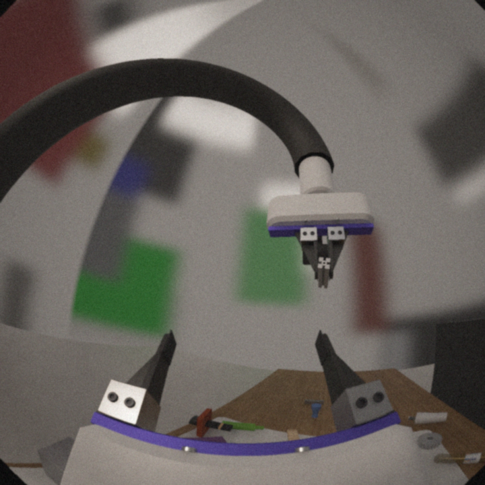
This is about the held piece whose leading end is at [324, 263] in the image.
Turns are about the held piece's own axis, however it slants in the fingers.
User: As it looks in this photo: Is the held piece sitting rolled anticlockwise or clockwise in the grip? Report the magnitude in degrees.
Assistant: 9 deg clockwise
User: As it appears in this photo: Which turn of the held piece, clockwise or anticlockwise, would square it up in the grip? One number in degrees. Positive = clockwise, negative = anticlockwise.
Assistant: -9
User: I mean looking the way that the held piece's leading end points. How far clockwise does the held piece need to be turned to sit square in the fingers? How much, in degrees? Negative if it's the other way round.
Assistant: +9
